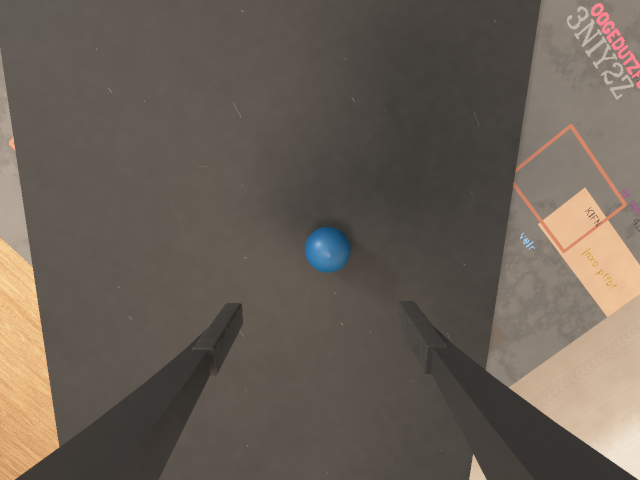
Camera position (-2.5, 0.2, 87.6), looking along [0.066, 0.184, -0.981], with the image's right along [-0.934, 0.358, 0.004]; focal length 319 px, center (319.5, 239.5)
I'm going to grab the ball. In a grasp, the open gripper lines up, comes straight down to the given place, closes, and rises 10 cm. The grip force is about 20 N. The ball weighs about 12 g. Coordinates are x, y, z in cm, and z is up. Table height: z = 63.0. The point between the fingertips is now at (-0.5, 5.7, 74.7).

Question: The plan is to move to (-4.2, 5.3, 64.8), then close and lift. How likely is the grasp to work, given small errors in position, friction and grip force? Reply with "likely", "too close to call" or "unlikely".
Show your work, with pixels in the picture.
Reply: Open fingertips: (319, 234) and (411, 233)
Their height above the table: 1.8 cm
Way in: a finger hits the ball at (318, 244).
Answer: unlikely
